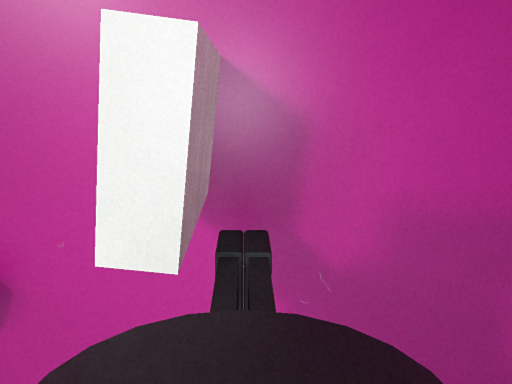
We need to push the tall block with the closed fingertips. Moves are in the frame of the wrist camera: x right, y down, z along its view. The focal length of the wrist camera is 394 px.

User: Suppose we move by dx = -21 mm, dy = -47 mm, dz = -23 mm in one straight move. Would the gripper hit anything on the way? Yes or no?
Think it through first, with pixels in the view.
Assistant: Path of the gripper's tip: [243, 260] to [179, 131]
Height above the table: 30 mm to 40 mm
After 16 mm, a finger hits the tall block at [201, 198].
Answer: Yes
